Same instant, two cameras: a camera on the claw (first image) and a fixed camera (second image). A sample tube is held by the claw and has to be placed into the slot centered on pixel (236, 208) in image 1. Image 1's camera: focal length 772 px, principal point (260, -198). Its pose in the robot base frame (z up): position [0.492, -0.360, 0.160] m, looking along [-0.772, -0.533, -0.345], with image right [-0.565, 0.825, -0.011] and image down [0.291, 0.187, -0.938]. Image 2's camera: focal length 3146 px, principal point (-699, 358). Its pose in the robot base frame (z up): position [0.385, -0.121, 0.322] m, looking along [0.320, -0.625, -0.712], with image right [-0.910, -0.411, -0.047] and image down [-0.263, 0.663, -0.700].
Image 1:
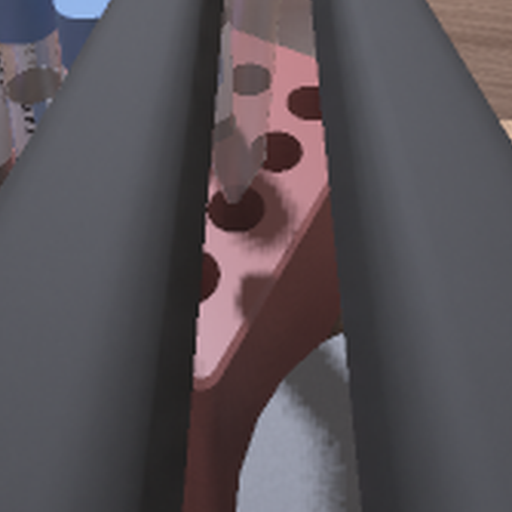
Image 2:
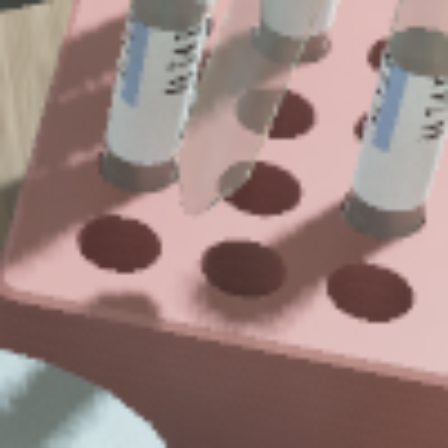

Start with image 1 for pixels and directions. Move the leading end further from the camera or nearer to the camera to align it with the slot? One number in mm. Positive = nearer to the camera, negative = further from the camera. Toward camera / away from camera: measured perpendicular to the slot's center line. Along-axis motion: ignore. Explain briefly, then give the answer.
Image 1: leading end at (232, 197), slot at (236, 208)
Image 2: leading end at (192, 209), slot at (243, 267)
Let g be the gap along the axis, d the offset away from image 1's camera, and s the offset to the right in image 1
s ≈ -0.7 mm
In image 1 it looks 1.6 mm out along the axis: 0.67 g + 0.74 d = 1.6
In image 2 it looks -7.4 mm across the axis (right is positive): 0.83 d + 0.55 s = -7.4
Solving: g = 11.7 mm, d = -8.5 mm
Final answer: -8.5
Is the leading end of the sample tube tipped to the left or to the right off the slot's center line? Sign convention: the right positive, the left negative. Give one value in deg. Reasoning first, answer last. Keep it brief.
Leading end at (232, 197)
30 mm back along its center line: (247, 39)
If it were straight, that would be at (227, 48)
The difference has a component of 20.0 px to the right
At about 6.4 px/mm, that's 20.0 / 6.4 = 3.1 mm
Its top leans asin(3.1 / 30) = 6° that way, so its leading end points to the left
Final answer: -6
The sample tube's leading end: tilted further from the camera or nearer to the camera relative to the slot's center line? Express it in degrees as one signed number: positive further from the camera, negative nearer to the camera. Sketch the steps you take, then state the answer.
Leading end at (232, 197)
30 mm back along its center line: (247, 39)
If it were straight, that would be at (227, 48)
The difference has a component of 10.1 px further from the camera
At about 4.1 px/mm, that's 10.1 / 4.1 = 2.5 mm
Its top leans asin(2.5 / 30) = 5° that way, so its leading end points nearer to the camera
Final answer: -5
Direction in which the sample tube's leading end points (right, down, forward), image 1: [-0.09, 0.96, 0.26]
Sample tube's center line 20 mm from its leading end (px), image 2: (238, 95)
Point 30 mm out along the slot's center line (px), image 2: (284, 86)
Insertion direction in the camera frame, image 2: [0.05, 0.70, 0.71]
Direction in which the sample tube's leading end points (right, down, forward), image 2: [-0.06, 0.64, 0.77]
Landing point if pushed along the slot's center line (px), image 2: (178, 277)
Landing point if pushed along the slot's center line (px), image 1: (233, 249)
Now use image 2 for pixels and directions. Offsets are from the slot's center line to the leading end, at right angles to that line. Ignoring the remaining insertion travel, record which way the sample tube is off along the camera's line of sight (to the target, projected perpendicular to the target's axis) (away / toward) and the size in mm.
Toward, 4.0 mm
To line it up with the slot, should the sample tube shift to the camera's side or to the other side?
the other side
